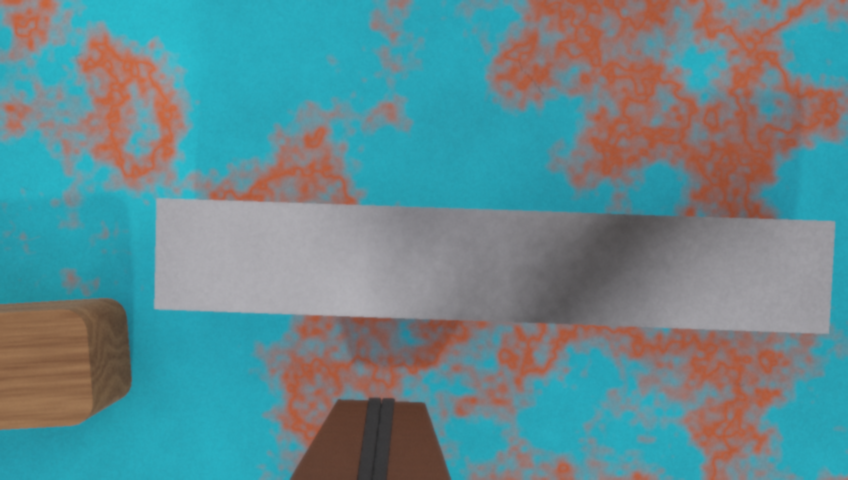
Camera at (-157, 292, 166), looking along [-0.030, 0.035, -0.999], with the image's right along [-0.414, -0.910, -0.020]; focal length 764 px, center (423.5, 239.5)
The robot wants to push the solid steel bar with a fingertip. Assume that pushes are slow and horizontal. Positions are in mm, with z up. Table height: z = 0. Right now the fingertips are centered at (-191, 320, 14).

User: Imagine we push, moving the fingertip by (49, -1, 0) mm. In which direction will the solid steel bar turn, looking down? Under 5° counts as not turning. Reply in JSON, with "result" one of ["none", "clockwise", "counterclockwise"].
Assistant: {"result": "clockwise"}
